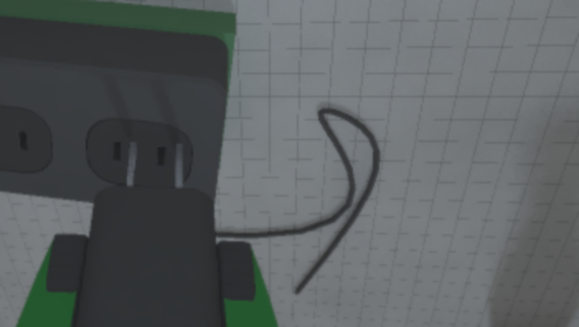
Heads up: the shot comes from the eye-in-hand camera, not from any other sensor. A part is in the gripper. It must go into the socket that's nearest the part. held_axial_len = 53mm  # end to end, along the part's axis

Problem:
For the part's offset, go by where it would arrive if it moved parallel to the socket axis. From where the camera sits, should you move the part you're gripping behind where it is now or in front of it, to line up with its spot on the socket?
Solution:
Behind

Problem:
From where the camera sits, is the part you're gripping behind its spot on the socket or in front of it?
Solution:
In front

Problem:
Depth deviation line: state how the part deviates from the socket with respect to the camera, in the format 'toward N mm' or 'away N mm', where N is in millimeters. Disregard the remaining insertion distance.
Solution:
toward 5.3 mm

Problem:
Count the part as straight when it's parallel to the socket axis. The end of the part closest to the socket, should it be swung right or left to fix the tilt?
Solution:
It should be swung right.

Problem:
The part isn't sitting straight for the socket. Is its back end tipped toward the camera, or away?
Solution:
Away

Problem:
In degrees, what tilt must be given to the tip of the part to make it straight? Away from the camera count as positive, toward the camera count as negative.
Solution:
+7°

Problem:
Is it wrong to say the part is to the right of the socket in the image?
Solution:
No

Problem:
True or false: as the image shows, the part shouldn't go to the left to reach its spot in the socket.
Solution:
False
